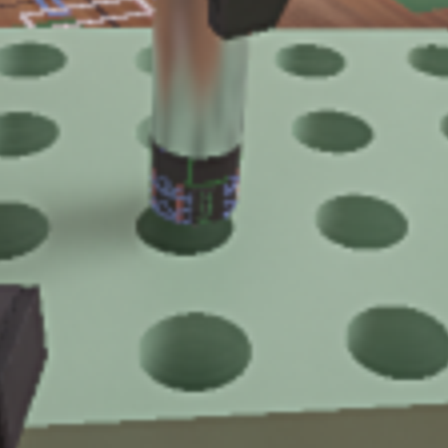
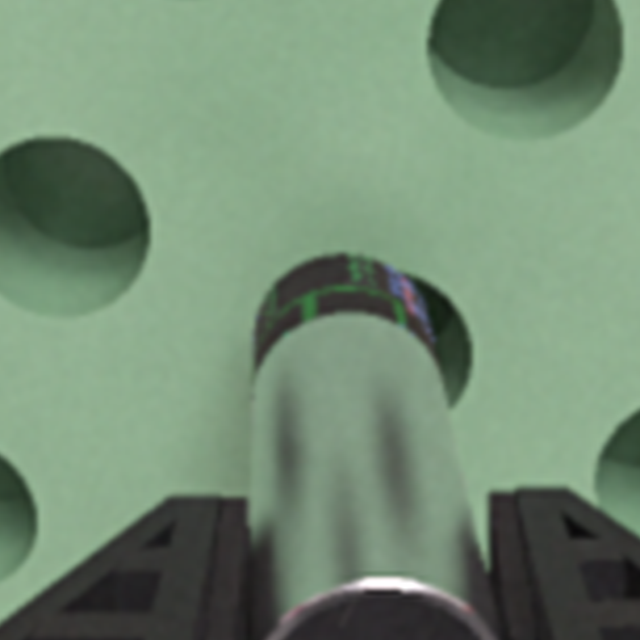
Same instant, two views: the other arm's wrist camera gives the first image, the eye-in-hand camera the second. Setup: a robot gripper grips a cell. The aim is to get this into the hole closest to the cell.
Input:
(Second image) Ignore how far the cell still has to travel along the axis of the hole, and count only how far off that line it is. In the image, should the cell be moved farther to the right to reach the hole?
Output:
Yes
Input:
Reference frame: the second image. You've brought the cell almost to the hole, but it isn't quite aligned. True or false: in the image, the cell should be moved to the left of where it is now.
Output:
False
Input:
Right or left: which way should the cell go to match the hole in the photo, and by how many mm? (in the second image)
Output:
Right, 4.0 mm
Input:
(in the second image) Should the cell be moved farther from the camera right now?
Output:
Yes
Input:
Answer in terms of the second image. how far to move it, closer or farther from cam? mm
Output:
farther, 3.9 mm
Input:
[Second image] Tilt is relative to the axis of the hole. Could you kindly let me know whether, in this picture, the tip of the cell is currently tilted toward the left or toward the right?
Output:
The tip is tilted toward the left.
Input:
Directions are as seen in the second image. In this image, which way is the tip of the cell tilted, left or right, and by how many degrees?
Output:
Left, 2.5 degrees
